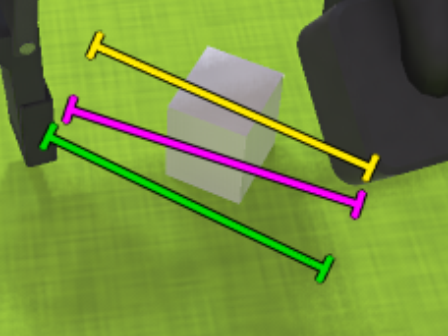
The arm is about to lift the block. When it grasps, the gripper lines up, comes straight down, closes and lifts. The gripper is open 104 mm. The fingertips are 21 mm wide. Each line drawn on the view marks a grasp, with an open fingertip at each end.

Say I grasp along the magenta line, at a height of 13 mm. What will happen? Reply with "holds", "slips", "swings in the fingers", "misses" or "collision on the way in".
holds
